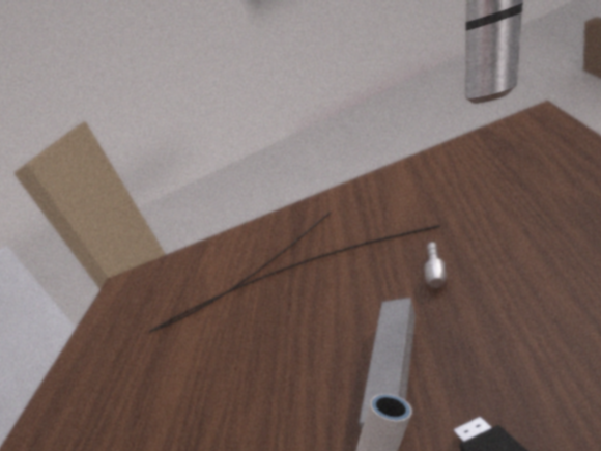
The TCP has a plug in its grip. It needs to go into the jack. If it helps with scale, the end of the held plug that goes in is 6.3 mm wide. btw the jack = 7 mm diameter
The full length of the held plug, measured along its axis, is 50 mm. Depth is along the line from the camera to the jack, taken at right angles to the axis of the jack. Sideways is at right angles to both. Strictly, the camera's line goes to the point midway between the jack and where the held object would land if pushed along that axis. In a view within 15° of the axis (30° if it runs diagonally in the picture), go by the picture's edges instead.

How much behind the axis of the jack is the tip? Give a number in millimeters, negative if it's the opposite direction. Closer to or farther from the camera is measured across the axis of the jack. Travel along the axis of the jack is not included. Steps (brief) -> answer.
Tip at (490, 98), jack at (390, 407)
Gap along the axis ≈ 63.9 mm
Pushed straight in, it lands at (385, 415)
Its miss has a component of 10.1 px toward the viewer
Scale that way ≈ 2.75 px/mm
Offset = 10.1 / 2.75 = 3.7 mm
=> -3.7
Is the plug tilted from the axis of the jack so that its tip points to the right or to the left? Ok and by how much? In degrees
Right, 17°
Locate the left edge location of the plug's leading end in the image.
(472, 102)
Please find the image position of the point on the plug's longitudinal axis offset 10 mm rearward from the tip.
(493, 12)
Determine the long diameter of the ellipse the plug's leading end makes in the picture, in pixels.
38 px
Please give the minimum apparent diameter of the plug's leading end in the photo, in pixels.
5 px
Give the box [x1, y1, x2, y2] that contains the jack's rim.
[375, 397, 406, 417]
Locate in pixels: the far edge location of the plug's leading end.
(490, 95)
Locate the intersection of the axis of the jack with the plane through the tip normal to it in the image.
(495, 95)
